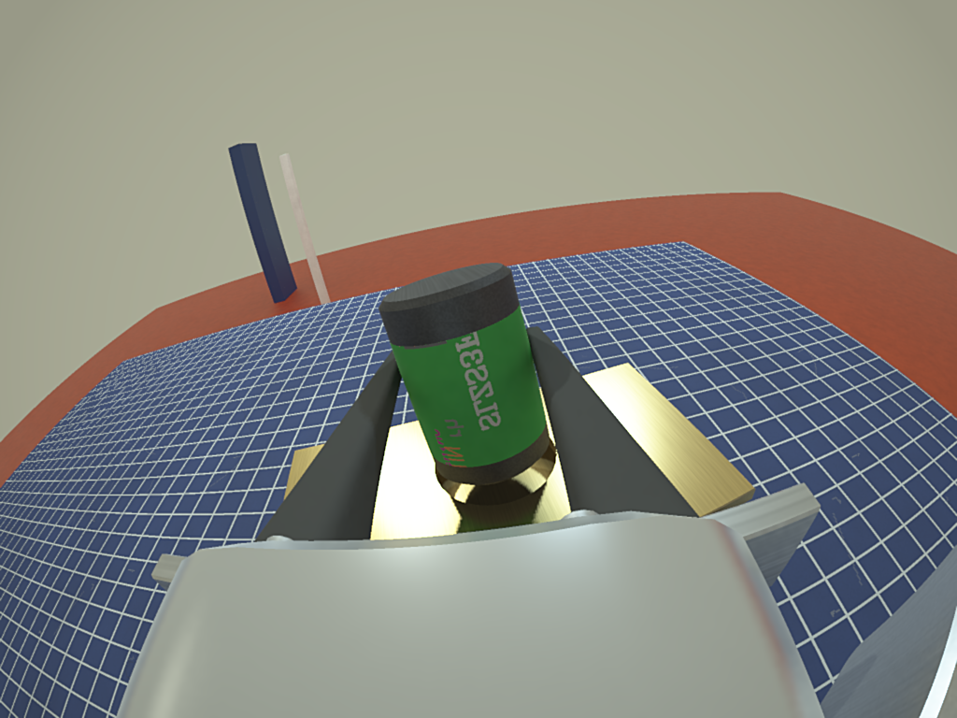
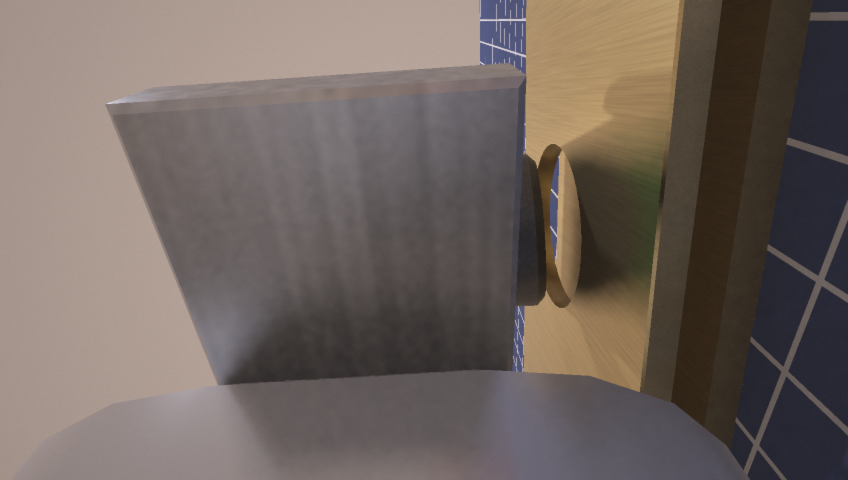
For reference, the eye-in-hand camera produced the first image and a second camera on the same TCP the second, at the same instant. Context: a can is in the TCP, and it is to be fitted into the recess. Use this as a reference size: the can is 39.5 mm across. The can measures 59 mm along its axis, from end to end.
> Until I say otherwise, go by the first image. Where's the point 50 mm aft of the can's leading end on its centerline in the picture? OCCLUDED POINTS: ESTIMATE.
(450, 309)

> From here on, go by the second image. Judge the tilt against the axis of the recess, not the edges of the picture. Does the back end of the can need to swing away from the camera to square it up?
No

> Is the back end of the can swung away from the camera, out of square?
Yes

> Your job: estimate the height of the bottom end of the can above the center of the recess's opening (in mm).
4.1 mm

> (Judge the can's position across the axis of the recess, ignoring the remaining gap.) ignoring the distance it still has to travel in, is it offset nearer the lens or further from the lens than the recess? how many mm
nearer the lens, 0.7 mm

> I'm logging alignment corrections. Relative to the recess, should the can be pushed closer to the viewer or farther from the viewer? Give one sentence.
It should be pushed farther from the viewer.

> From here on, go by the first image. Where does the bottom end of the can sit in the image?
(492, 451)

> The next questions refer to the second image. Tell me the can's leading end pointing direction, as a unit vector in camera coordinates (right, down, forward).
[0.98, -0.07, -0.18]

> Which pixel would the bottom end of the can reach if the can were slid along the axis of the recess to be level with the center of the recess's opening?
(554, 228)

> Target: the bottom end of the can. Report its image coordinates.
(538, 229)

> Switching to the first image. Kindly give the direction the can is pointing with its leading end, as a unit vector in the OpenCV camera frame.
[0.26, 0.90, 0.34]

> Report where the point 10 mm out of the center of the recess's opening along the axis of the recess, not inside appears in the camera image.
(490, 436)

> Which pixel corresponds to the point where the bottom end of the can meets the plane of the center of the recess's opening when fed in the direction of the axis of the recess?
(494, 459)

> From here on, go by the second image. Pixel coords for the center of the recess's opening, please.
(553, 226)

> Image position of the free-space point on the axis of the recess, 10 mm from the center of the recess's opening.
(515, 228)

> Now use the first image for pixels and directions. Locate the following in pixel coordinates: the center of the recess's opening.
(494, 458)

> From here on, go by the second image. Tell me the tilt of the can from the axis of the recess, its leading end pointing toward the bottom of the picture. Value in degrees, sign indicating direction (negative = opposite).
-1

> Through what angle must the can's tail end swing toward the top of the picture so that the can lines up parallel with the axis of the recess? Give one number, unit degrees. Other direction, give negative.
1
